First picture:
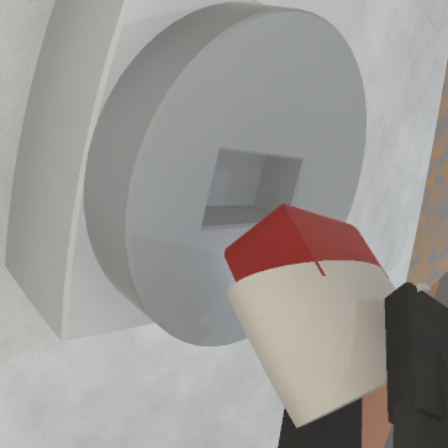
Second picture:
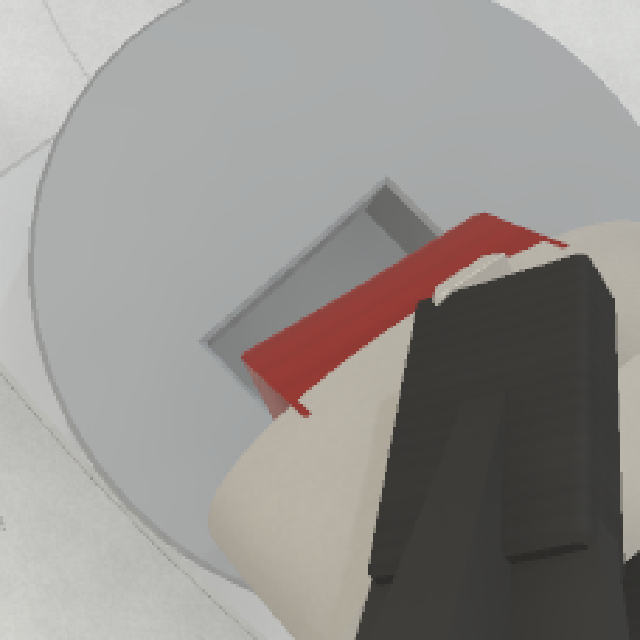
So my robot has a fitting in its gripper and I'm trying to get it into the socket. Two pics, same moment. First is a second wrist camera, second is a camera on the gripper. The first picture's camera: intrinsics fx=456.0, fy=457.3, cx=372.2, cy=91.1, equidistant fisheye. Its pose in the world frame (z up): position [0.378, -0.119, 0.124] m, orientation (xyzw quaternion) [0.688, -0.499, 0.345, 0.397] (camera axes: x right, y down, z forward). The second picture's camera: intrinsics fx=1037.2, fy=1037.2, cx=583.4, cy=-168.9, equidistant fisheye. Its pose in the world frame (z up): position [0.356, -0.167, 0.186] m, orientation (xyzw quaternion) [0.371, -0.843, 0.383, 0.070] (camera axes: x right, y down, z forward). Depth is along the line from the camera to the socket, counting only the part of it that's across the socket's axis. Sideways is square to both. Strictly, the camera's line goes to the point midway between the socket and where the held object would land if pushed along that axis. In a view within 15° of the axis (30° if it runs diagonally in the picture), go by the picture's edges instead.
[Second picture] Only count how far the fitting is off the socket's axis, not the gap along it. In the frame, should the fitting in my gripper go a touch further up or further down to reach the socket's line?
up
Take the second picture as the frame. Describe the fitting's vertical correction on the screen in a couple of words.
Move it up
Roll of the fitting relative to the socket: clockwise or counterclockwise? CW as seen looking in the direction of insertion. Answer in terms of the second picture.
Clockwise
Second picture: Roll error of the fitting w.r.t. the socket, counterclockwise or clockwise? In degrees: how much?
Clockwise, 11 degrees
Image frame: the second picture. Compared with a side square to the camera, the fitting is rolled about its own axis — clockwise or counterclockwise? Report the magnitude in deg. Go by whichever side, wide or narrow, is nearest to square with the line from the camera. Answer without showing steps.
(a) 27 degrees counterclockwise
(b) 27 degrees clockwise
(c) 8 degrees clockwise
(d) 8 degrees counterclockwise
b
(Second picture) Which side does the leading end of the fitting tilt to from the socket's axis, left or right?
Left
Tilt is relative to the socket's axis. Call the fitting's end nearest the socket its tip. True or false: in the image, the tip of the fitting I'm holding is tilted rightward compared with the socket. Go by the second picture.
False
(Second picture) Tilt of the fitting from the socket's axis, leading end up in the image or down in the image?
Up
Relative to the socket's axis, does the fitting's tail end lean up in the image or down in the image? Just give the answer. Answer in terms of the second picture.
Down
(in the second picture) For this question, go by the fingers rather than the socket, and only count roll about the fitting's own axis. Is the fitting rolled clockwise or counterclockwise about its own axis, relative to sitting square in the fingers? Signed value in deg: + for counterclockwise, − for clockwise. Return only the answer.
-11
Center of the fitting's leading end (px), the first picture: (294, 236)
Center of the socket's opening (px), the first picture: (259, 190)
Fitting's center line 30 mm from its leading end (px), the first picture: (365, 356)
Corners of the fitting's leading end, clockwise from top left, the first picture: (225, 248), (282, 203), (351, 224), (303, 260)
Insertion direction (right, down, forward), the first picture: [-0.87, -0.20, 0.45]
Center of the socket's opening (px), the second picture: (348, 309)
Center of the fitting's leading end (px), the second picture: (388, 339)
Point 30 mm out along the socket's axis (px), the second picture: (411, 249)
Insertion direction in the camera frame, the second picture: [-0.40, 0.59, 0.70]
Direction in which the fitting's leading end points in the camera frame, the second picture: [-0.65, 0.05, 0.76]
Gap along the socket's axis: 1.53 cm
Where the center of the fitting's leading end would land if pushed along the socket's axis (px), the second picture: (358, 361)
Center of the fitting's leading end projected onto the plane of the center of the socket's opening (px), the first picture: (243, 212)
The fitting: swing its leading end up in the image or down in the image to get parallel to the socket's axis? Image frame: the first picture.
Down
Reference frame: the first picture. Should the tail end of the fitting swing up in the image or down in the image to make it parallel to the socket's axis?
Up
